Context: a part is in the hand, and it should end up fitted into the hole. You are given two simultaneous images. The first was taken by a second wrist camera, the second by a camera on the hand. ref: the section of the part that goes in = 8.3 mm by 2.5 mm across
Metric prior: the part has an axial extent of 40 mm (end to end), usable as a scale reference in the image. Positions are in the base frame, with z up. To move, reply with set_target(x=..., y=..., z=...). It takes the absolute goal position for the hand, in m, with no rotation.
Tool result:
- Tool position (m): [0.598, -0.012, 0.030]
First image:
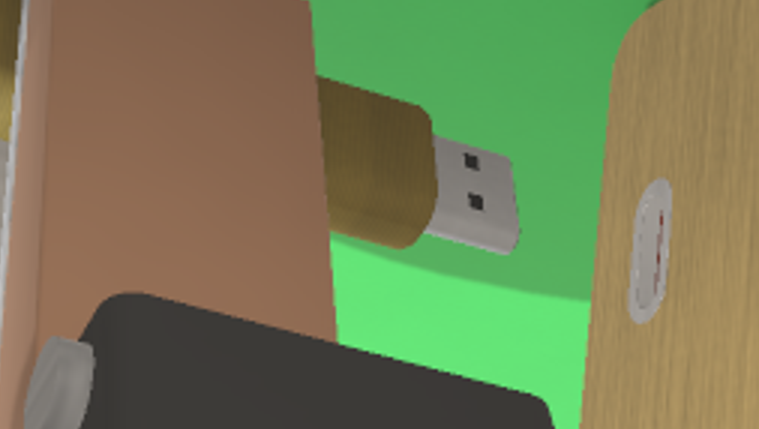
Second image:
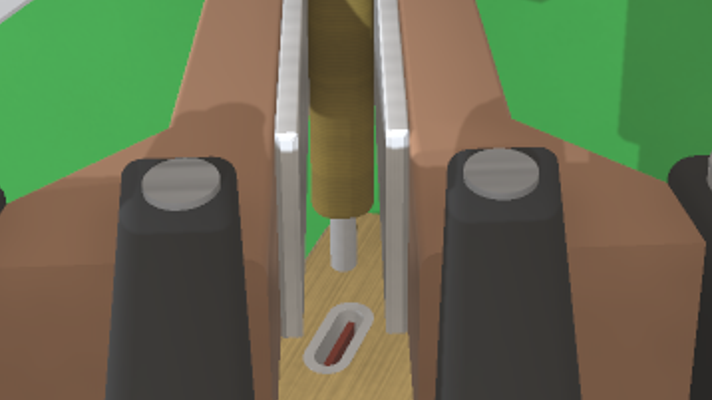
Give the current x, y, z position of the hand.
[0.598, -0.012, 0.030]
